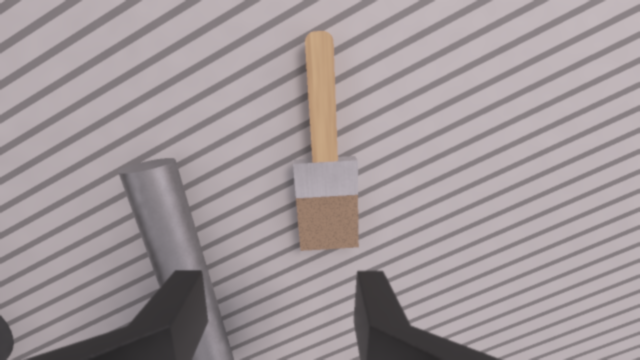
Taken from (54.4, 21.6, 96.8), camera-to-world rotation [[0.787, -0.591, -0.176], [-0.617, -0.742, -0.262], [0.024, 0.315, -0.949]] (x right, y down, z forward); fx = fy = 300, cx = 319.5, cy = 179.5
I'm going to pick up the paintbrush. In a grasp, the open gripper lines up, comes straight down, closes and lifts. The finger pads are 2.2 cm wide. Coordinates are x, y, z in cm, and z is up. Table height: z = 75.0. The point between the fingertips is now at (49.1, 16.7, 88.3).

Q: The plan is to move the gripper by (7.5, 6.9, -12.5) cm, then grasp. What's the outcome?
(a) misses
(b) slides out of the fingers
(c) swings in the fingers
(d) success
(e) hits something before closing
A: d
